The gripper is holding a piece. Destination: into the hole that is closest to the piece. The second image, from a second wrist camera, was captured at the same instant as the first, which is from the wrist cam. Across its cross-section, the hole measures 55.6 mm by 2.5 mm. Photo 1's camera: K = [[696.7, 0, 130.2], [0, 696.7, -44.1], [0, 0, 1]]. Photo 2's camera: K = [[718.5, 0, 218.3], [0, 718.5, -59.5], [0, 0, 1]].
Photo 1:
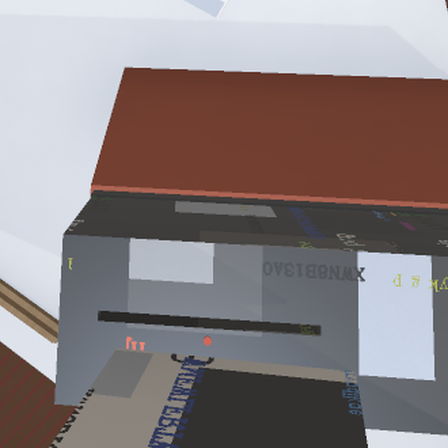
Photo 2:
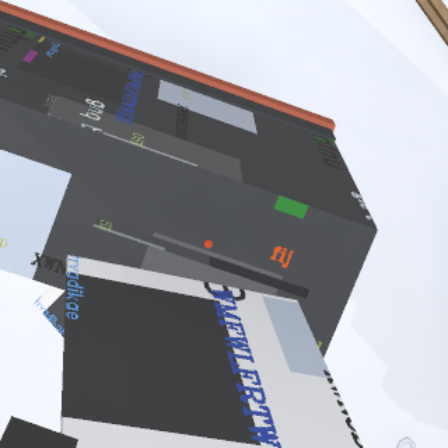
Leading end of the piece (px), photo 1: [231, 361]
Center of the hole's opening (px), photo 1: [207, 323]
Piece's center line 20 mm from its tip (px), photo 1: [221, 401]
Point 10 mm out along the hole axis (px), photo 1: [209, 338]
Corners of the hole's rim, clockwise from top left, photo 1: [98, 310], [320, 325], [320, 336], [97, 320]
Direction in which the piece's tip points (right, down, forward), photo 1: [0.24, 0.16, 0.96]
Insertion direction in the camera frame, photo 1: [0.08, 0.16, 0.98]
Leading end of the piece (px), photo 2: [186, 279]
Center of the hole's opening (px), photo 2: [202, 258]
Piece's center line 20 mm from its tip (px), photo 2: [200, 343]
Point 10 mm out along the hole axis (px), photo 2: [202, 282]
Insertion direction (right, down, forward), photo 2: [-0.03, -0.12, 0.99]
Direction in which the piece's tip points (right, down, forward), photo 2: [-0.18, -0.16, 0.97]
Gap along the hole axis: 15.5 mm
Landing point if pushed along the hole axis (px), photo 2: [187, 242]
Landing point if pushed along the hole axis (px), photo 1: [227, 335]
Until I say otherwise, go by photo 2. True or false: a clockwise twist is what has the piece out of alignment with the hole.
False
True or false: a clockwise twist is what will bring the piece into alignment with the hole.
True
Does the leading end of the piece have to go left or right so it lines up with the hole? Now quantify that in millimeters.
3.8 mm right
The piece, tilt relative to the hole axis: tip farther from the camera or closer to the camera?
Closer
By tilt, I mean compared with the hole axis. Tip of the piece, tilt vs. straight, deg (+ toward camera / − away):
3°
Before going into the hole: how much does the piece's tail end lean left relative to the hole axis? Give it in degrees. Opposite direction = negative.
-9
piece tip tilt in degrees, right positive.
-9
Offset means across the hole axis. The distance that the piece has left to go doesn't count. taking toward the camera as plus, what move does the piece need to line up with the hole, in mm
-4.2 mm
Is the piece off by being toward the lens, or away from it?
Toward the lens, 4.2 mm.
